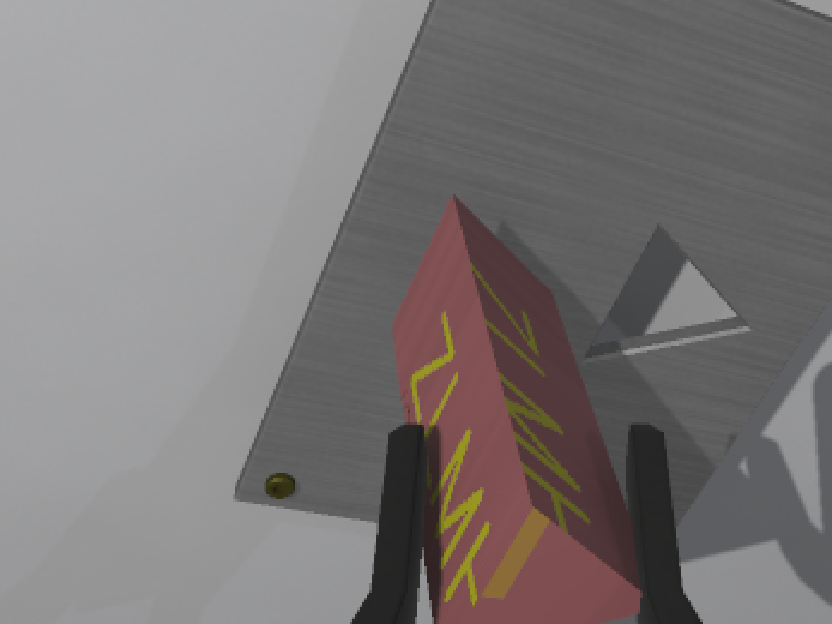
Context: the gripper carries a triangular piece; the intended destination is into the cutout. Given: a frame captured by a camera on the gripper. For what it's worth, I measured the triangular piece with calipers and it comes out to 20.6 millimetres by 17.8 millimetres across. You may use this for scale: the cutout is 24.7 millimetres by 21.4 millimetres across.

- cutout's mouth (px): [664, 307]
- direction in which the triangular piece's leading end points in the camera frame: [-0.20, -0.51, 0.84]
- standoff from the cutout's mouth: 11.3 mm
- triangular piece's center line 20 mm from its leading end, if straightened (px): [485, 387]
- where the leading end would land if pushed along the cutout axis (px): [457, 220]

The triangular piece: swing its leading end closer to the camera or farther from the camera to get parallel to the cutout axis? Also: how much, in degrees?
1.3 degrees farther

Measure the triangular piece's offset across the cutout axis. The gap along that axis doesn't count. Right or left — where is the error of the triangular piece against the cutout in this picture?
Left

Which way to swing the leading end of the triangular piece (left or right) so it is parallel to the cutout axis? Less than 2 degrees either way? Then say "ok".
right

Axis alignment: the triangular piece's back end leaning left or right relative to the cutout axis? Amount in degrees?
2.5 degrees right

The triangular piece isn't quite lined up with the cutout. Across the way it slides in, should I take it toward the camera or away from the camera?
away

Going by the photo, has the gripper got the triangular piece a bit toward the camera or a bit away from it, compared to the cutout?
A bit toward the camera, 25.3 mm.
